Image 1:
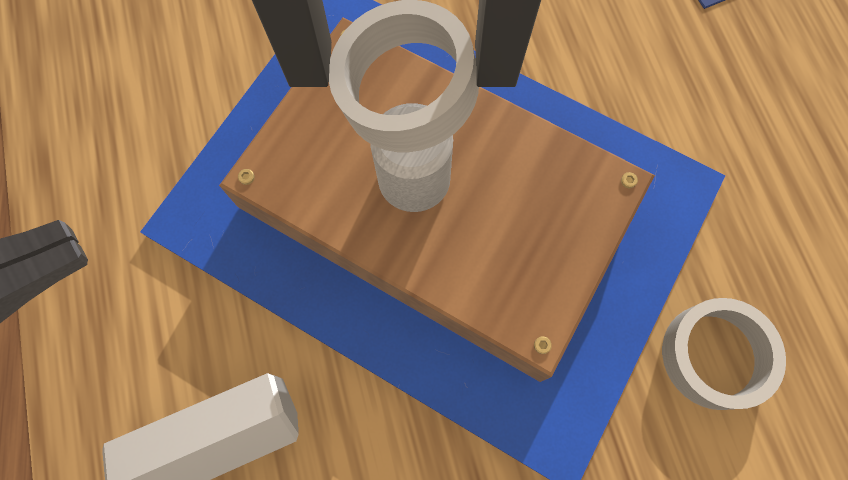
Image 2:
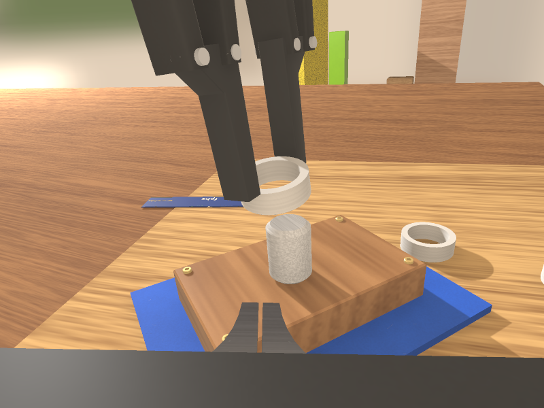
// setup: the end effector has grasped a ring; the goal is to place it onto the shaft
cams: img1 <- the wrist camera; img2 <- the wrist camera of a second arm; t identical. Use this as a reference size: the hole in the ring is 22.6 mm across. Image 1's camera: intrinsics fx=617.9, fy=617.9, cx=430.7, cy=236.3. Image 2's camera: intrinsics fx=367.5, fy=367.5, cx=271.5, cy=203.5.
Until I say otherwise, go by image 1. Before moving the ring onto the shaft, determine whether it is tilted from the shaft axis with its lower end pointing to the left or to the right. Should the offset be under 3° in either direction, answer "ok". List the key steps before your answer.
Lower end at (410, 89)
10 mm back along its center line: (399, 63)
If it were straight, that would be at (408, 62)
The difference has a component of 9.1 px to the left
At about 5.11 px/mm, that's 9.1 / 5.11 = 1.8 mm
Its back end leans asin(1.8 / 10) = 10° that way, so its lower end points to the right
Answer: right
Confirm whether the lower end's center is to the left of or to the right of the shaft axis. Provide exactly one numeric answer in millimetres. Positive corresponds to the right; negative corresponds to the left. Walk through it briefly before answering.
Lower end at (410, 89), shaft at (411, 136)
Gap along the axis ≈ 11.8 mm
Pushed straight on, it lands at (411, 116)
Its miss has a component of 1.8 px to the right
Scale that way ≈ 4.39 px/mm
Offset = 1.8 / 4.39 = 0.4 mm
Answer: 0.4
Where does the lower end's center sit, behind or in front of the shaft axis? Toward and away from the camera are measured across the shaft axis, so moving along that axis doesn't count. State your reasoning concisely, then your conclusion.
Image 1: lower end at (410, 89), shaft at (411, 136)
Image 2: lower end at (275, 194), shaft at (287, 222)
Let g be the gap along the axis, d the offset away from image 1's camera, and s the offset to the right in image 1
s ≈ 0.4 mm
In image 1 it looks 9.8 mm out along the axis: 0.45 g + 0.89 d = 9.8
In image 2 it looks 11.6 mm out along the axis: 0.88 g + 0.21 d + 0.42 s = 11.6
Solving: g = 11.8 mm, d = 5.1 mm
Answer: behind
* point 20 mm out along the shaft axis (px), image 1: (408, 90)
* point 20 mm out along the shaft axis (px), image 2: (285, 177)
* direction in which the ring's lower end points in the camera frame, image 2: [0.15, 0.82, 0.55]
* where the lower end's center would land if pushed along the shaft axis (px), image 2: (277, 219)
